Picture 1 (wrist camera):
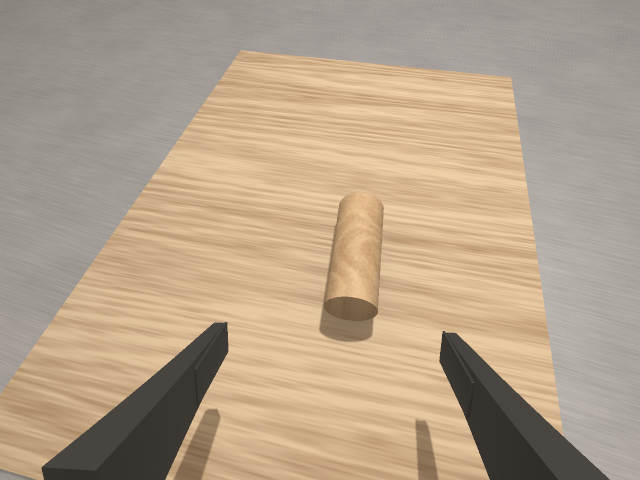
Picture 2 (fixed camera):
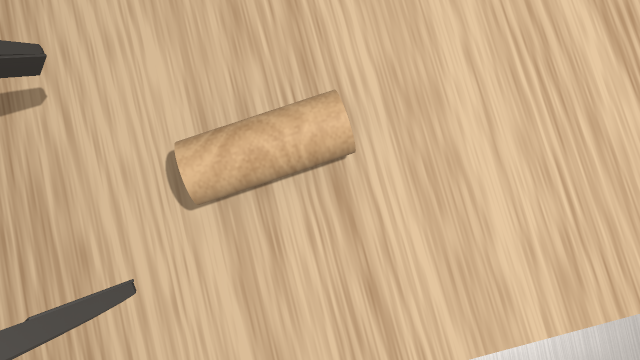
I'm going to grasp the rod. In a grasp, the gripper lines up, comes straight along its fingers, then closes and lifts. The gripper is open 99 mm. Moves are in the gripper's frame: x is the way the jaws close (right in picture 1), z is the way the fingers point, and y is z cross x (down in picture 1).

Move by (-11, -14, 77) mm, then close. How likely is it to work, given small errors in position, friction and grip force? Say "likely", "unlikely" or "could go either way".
likely
